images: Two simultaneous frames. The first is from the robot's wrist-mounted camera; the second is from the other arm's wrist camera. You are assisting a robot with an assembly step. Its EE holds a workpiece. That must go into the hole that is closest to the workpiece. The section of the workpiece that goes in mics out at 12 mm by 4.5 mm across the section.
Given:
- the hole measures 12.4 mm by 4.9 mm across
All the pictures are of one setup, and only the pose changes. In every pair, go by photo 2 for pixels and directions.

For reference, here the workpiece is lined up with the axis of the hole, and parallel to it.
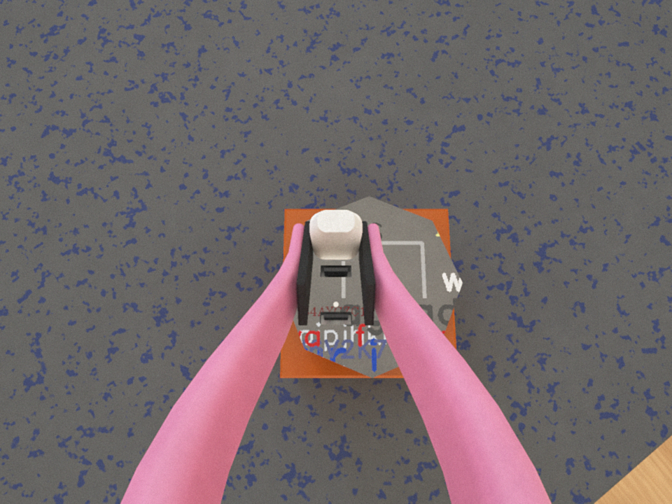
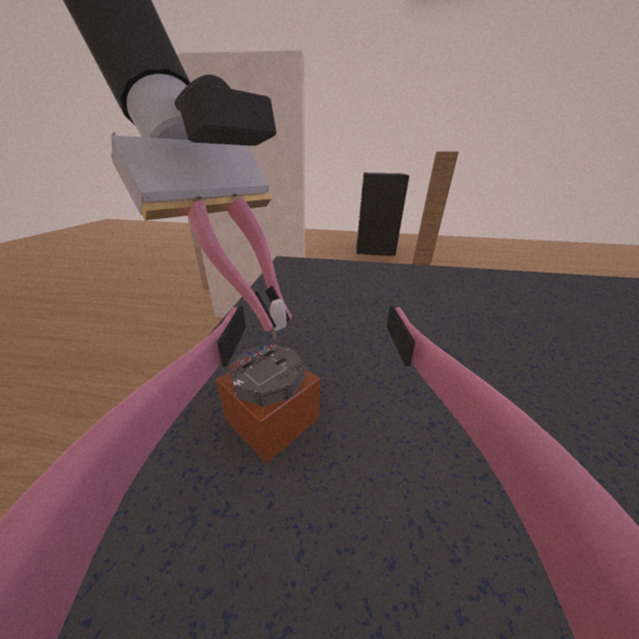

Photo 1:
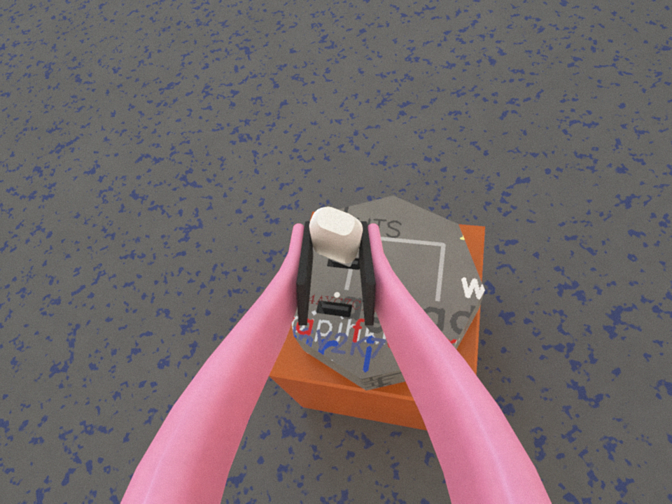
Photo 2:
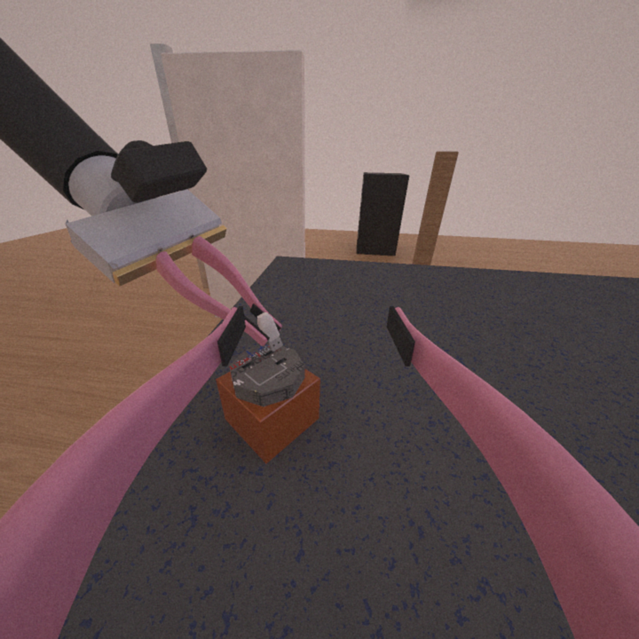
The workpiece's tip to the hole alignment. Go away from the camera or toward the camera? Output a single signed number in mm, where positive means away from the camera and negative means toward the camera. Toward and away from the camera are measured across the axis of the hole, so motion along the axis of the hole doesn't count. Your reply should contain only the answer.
-3.6
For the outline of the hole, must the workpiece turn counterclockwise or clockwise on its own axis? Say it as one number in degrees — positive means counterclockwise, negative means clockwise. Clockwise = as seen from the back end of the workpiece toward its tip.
+11
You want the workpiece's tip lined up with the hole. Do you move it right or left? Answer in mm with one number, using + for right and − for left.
+2.8
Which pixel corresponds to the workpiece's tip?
(277, 347)

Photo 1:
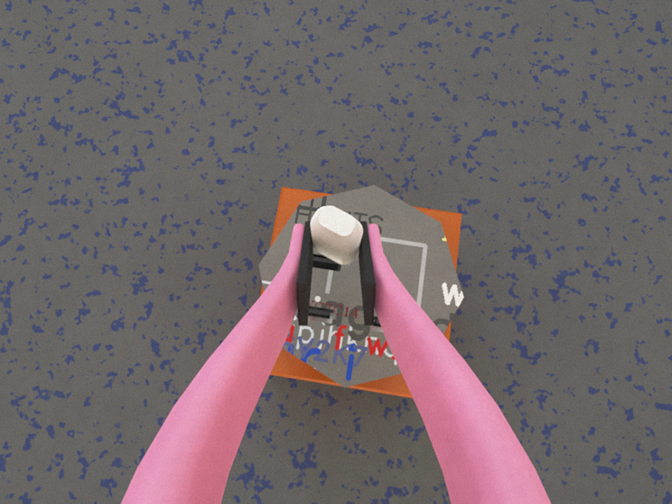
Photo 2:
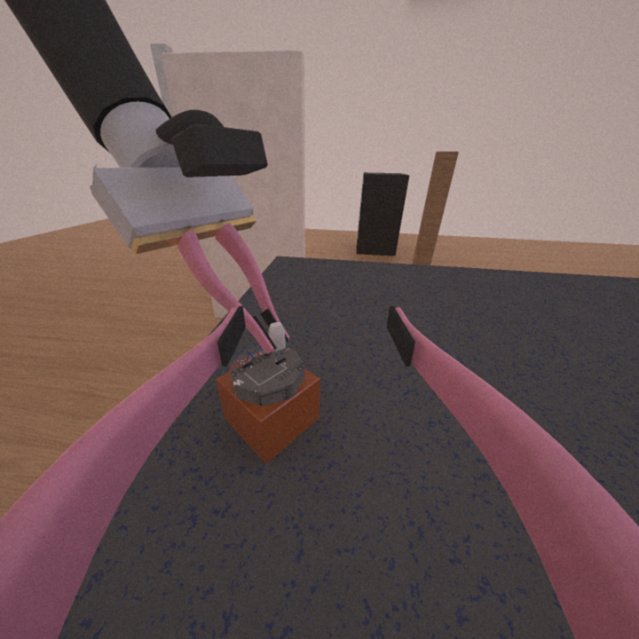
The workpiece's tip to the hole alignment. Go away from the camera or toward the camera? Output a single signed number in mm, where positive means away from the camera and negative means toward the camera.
+3.4
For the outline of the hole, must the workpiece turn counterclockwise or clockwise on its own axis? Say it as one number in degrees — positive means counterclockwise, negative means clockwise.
+20
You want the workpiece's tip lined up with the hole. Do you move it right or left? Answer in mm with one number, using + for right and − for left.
+2.1
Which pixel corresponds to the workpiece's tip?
(278, 357)
